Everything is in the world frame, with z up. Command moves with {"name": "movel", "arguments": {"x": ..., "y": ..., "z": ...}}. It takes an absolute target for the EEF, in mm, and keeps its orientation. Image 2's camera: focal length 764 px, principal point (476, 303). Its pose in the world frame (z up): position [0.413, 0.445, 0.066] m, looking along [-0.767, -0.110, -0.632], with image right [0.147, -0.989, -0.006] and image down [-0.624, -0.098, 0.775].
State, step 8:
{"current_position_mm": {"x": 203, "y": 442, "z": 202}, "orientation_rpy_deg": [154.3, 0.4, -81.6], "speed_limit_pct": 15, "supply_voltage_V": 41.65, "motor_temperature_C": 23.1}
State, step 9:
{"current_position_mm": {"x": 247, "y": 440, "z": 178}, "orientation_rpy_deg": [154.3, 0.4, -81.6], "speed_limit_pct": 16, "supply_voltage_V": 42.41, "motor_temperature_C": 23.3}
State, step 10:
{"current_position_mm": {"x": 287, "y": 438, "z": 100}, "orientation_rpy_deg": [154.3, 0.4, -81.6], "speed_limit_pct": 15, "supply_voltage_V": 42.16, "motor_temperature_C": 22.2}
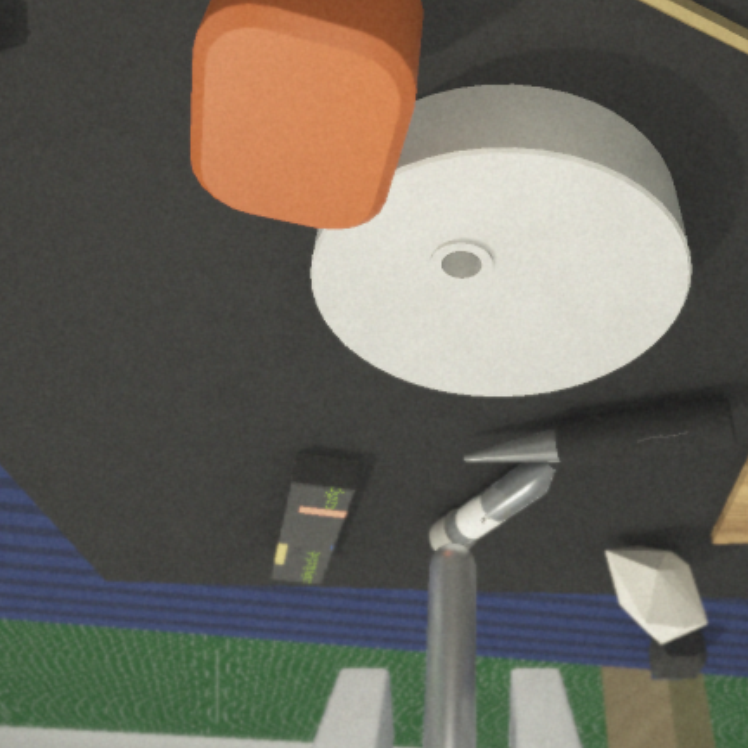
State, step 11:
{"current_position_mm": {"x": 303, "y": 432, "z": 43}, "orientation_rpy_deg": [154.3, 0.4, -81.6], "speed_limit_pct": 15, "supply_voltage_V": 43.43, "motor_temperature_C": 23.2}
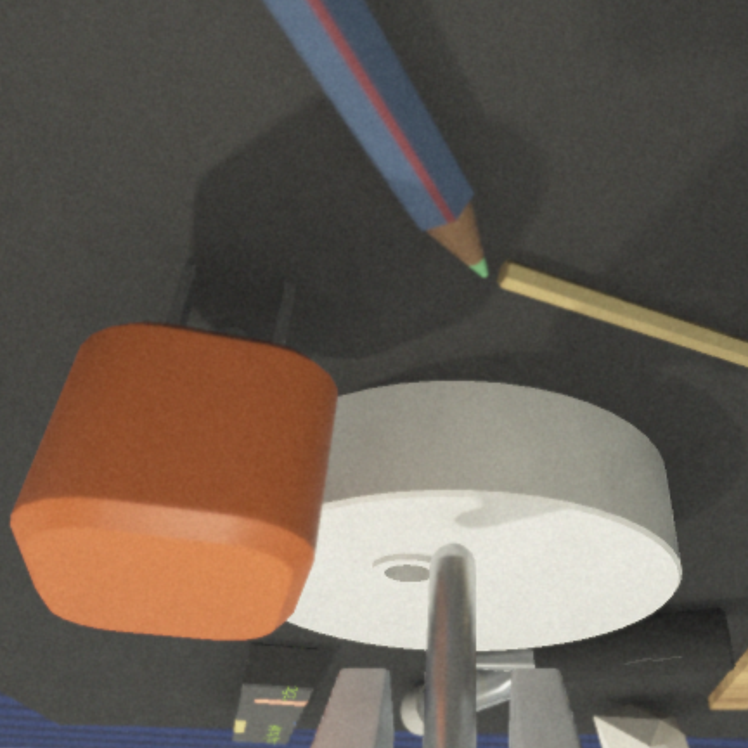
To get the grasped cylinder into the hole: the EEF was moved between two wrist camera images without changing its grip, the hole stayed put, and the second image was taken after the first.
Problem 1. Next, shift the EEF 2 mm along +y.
{"name": "movel", "arguments": {"x": 303, "y": 434, "z": 43}}

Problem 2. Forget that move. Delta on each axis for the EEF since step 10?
{"x": 16, "y": -6, "z": -57}

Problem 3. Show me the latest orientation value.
[154.3, 0.4, -81.6]
